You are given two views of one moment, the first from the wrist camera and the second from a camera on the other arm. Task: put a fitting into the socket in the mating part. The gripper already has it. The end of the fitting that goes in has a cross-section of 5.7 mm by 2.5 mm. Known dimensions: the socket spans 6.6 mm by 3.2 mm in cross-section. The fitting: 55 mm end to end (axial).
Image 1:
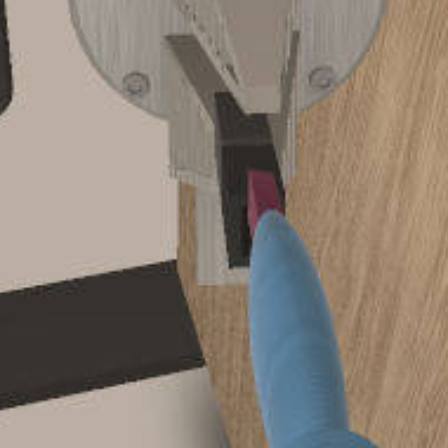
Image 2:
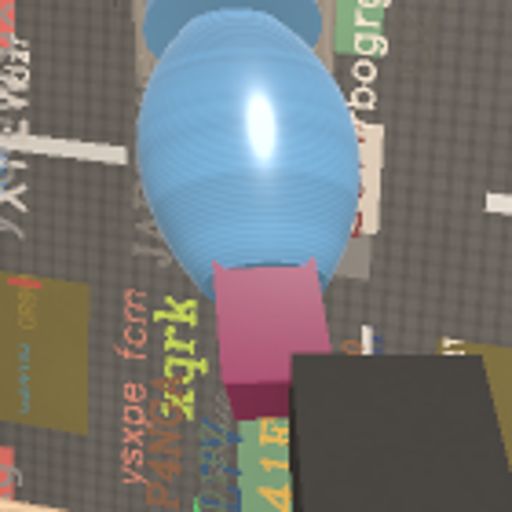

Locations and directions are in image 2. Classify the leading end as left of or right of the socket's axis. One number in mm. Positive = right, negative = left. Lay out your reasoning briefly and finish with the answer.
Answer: Leading end at (279, 400), socket at (383, 400)
Gap along the axis ≈ 0.3 mm
Pushed straight in, it lands at (279, 404)
Its miss has a component of 103.6 px left
Scale that way ≈ 20.19 px/mm
Offset = 103.6 / 20.19 = 5.1 mm
Answer: -5.1
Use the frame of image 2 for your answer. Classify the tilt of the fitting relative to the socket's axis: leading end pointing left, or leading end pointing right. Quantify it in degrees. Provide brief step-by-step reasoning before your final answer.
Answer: Leading end at (279, 400)
30 mm back along its center line: (239, 83)
If it were straight, that would be at (259, 84)
The difference has a component of 19.5 px left
At about 14.43 px/mm, that's 19.5 / 14.43 = 1.4 mm
Its back end leans asin(1.4 / 30) = 3° that way, so its leading end points right
Answer: right, 3°
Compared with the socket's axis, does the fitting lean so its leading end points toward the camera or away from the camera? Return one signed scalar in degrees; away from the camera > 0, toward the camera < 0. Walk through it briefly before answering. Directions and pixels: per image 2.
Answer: Leading end at (279, 400)
30 mm back along its center line: (239, 83)
If it were straight, that would be at (259, 84)
The difference has a component of 2.8 px toward the camera
At about 12.44 px/mm, that's 2.8 / 12.44 = 0.2 mm
Its back end leans asin(0.2 / 30) = 0° that way
Answer: 0
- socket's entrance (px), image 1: (256, 231)
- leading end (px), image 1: (260, 192)
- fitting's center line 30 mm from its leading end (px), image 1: (307, 415)
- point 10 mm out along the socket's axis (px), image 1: (268, 296)
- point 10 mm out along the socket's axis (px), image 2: (362, 270)
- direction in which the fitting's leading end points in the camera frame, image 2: [0.03, 0.40, -0.91]
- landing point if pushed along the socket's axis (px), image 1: (260, 190)
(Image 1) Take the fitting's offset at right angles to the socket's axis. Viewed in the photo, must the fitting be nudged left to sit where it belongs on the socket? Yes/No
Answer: Yes
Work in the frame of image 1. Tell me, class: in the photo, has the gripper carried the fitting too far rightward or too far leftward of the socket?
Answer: It has carried it too far rightward.
